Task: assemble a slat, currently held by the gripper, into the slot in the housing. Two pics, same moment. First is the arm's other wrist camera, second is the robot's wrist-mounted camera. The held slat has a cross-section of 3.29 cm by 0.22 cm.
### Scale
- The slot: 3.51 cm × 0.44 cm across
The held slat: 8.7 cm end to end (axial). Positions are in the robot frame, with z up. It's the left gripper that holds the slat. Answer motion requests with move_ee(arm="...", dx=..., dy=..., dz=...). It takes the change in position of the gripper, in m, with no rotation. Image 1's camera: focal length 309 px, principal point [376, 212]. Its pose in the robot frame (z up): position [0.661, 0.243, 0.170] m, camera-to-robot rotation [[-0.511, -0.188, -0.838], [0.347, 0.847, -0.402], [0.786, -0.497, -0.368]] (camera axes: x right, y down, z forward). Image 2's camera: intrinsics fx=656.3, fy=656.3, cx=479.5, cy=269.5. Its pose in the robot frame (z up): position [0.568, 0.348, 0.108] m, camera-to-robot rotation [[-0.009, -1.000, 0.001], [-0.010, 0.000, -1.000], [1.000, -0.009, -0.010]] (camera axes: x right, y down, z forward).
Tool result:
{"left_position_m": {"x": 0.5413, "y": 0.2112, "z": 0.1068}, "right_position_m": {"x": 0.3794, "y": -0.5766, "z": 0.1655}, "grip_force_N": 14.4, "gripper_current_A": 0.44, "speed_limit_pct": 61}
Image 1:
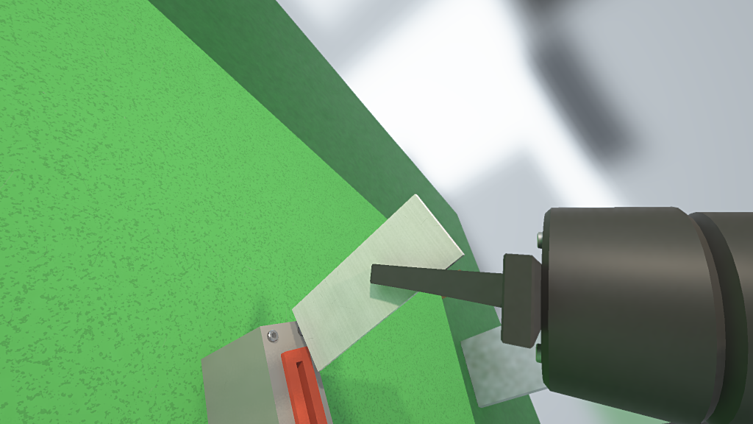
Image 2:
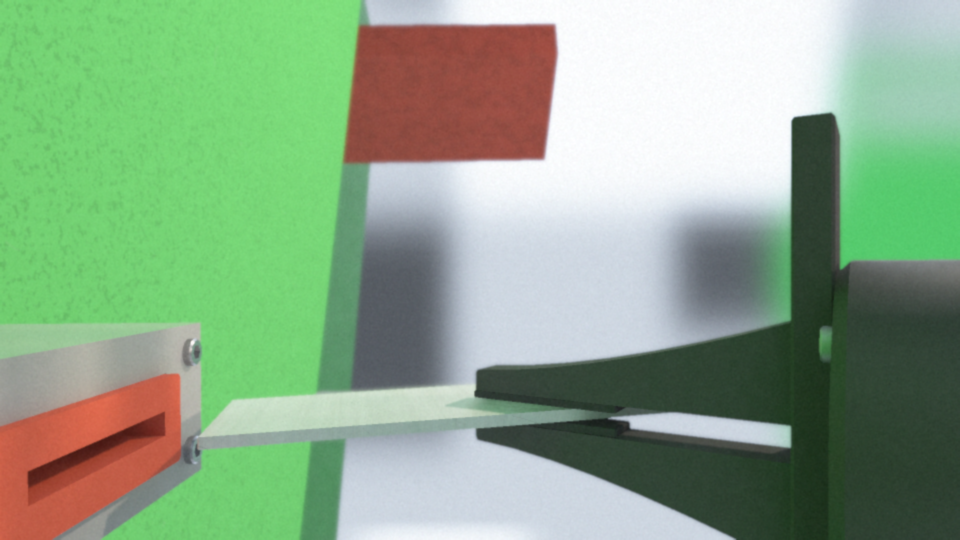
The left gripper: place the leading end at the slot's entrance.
move_ee(arm="left", dx=0.0018, dy=0.0262, dz=-0.0057)
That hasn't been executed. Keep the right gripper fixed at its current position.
move_ee(arm="right", dx=0.0000, dy=0.0000, dz=0.0000)
